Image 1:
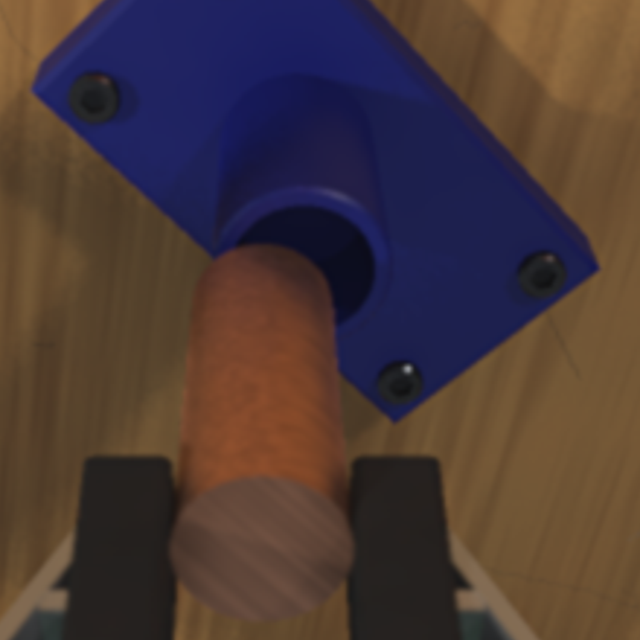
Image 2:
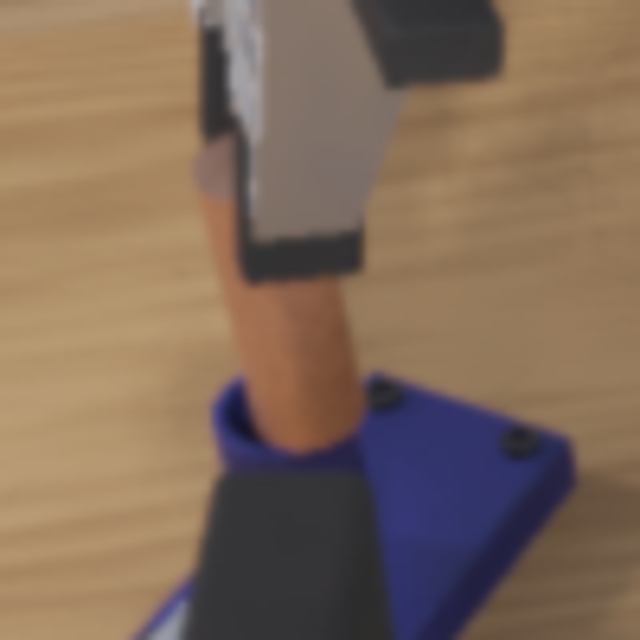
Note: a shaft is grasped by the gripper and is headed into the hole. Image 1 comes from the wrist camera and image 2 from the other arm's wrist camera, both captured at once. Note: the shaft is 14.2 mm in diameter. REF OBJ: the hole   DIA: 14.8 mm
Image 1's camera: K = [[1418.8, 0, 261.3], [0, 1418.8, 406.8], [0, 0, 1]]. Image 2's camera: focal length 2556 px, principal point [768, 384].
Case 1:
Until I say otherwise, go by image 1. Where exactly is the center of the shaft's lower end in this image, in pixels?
[261, 307]
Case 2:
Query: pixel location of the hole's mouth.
[302, 271]
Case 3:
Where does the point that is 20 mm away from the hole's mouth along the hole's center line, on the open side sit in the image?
[307, 377]
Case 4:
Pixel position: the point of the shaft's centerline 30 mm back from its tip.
[261, 477]
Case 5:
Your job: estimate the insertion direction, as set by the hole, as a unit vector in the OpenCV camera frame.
[0.00, -0.55, 0.83]
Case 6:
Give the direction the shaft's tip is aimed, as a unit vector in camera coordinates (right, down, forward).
[0.00, -0.53, 0.85]
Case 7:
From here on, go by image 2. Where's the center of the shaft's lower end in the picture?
[311, 410]
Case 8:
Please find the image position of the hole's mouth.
[281, 405]
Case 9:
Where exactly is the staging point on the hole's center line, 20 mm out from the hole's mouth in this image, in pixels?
[256, 287]
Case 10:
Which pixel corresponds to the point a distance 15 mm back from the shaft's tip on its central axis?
[289, 323]
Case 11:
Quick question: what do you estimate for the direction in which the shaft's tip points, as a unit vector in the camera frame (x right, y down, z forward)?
[0.05, 0.73, 0.68]
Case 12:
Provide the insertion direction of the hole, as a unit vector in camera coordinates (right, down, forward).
[0.02, 0.73, 0.68]
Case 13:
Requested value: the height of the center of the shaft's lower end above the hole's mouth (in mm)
2 mm
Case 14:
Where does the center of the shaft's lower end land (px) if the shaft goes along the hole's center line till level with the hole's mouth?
[312, 420]
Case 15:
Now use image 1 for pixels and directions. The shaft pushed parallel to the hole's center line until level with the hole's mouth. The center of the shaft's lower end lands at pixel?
[261, 300]
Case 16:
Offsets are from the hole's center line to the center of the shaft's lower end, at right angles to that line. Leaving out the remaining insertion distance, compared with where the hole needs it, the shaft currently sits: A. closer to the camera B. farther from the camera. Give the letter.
B
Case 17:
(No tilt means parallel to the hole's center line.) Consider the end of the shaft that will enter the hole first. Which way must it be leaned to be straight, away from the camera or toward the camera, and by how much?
Toward the camera, 2°
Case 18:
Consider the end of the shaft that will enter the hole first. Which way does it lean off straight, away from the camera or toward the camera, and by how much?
Away from the camera, 2°
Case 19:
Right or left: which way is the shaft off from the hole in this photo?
It's off to the left.
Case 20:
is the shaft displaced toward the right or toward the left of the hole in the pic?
toward the left
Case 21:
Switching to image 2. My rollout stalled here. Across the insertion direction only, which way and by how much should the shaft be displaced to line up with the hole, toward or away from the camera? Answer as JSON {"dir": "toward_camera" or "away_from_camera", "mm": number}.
{"dir": "away_from_camera", "mm": 4}
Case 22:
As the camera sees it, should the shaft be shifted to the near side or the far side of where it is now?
the far side
